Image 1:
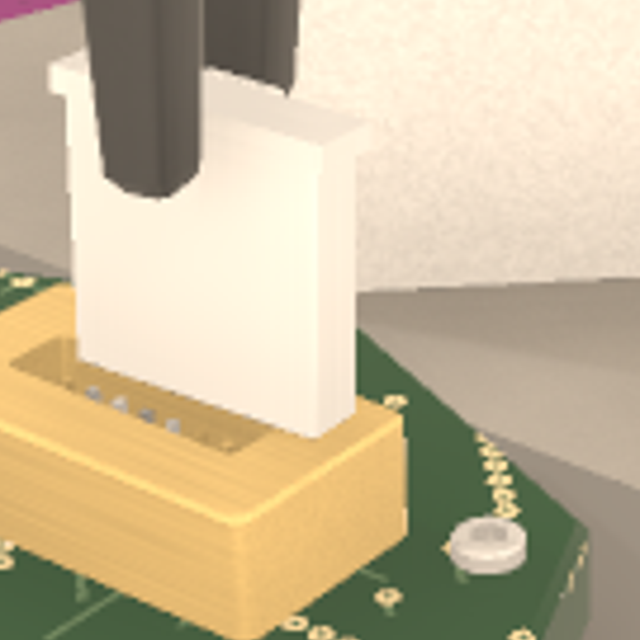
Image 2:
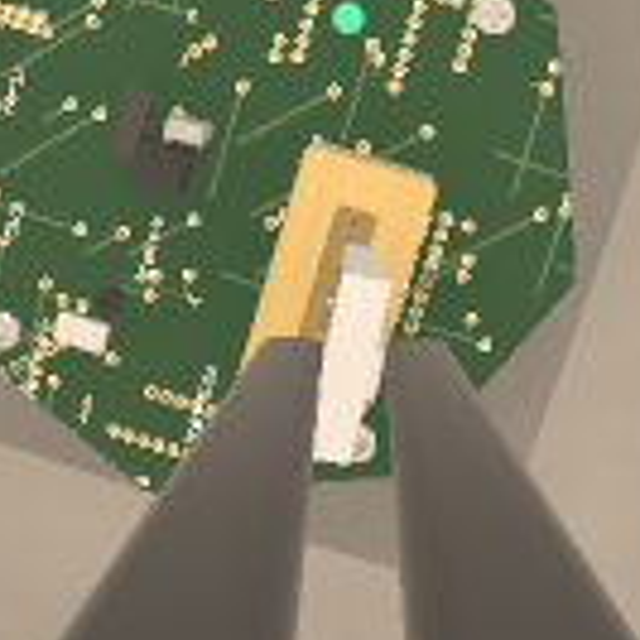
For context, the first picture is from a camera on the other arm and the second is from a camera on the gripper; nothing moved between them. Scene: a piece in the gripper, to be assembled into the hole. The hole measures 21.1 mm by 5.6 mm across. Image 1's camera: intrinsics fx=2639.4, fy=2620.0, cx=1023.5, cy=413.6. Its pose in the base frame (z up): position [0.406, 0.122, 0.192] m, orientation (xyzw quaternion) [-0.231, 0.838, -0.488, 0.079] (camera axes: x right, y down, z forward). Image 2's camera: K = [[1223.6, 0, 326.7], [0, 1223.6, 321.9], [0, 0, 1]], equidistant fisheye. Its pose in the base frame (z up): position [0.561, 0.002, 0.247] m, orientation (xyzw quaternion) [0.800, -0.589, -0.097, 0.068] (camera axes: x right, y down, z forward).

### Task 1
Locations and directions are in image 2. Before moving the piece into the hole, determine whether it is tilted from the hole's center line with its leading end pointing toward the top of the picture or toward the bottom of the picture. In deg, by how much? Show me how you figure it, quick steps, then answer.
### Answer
Leading end at [347, 321]
20 mm back along its center line: [346, 364]
If it were straight, that would be at [337, 360]
The difference has a component of 3.9 px toward the bottom of the picture
At about 8.43 px/mm, that's 3.9 / 8.43 = 0.5 mm
Its tail end leans asin(0.5 / 20) = 1° that way, so its leading end points toward the top of the picture
So: 1° up
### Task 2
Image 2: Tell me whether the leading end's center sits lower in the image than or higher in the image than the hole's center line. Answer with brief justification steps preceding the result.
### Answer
Leading end at [347, 321], hole at [335, 286]
Gap along the axis ≈ 0.4 mm
Pushed straight in, it lands at [347, 321]
Its miss has a component of 34.7 px toward the bottom of the picture
Scale that way ≈ 7.5 px/mm
Offset = 34.7 / 7.5 = 4.6 mm
So: Lower
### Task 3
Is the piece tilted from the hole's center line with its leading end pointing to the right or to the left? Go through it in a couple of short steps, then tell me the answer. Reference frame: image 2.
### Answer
Leading end at [347, 321]
20 mm back along its center line: [346, 364]
If it were straight, that would be at [337, 360]
The difference has a component of 9.1 px to the right
At about 8.71 px/mm, that's 9.1 / 8.71 = 1.0 mm
Its tail end leans asin(1.0 / 20) = 3° that way, so its leading end points to the left
So: Left
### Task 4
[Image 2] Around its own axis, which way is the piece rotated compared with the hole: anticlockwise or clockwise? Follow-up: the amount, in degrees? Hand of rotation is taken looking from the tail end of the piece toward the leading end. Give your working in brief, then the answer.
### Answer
Across its leading end, its midline runs from [328, 317] to [366, 325]
Matched to the hole, that would run from [329, 316] to [365, 327]
So it's rolled about 5° anticlockwise
So: 5° anticlockwise
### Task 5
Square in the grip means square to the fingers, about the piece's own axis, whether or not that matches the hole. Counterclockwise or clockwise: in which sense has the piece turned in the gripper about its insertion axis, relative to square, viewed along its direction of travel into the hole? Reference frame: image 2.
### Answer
Clockwise
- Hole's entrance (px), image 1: [144, 392]
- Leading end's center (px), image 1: [215, 388]
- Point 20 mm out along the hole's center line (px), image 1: [120, 139]
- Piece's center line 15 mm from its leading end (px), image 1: [211, 197]
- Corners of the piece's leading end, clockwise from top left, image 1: [75, 361], [121, 336], [357, 415], [315, 443]
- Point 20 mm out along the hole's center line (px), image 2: [322, 320]
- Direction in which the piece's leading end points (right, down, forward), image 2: [0.02, -0.25, 0.97]
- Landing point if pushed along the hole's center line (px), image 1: [216, 392]
